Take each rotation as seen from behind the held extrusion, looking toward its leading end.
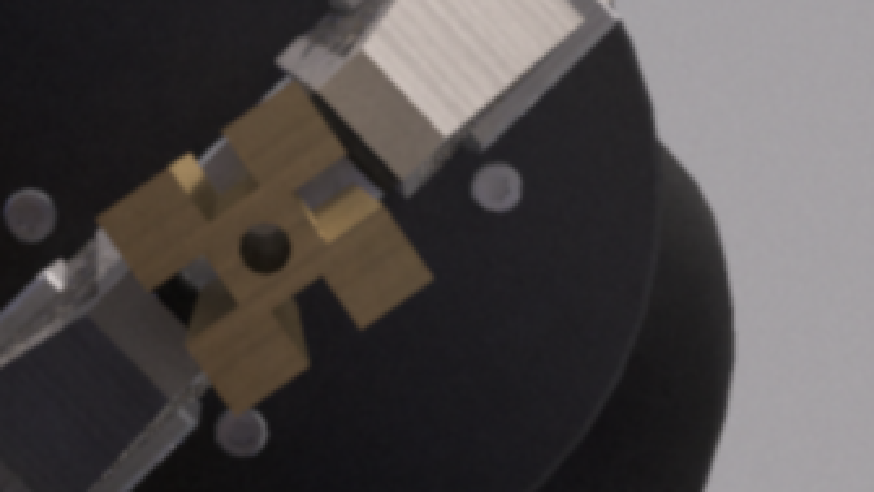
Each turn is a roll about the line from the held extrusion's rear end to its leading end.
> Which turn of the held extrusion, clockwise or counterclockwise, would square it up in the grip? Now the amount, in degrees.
8.8° clockwise
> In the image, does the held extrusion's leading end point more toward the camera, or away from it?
Toward
